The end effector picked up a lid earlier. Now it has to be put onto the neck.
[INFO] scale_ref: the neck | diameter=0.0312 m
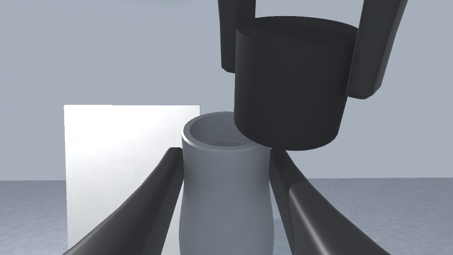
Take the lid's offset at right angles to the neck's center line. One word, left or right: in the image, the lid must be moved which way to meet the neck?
left
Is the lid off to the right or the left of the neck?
It's off to the right.
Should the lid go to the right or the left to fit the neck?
It should go to the left.
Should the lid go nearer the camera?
Yes
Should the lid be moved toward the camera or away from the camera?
toward the camera
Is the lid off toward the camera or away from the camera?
away from the camera
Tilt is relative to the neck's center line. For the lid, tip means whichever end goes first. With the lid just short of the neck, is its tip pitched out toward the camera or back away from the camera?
Back away from the camera
